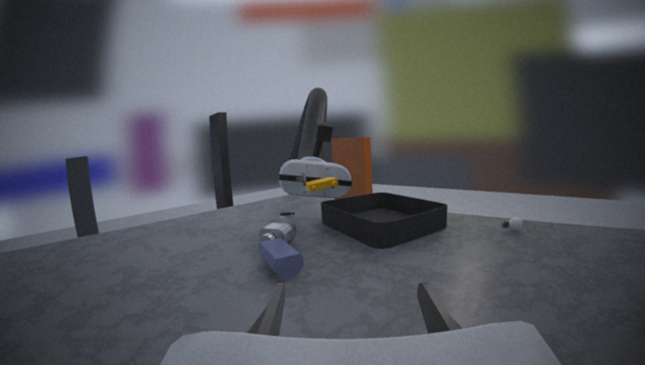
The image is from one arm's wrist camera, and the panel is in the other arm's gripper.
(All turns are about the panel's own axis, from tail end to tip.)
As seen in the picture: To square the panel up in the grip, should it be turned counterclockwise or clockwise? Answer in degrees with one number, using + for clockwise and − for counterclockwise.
18
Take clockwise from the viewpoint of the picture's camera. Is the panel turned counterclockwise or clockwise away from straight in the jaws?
counterclockwise
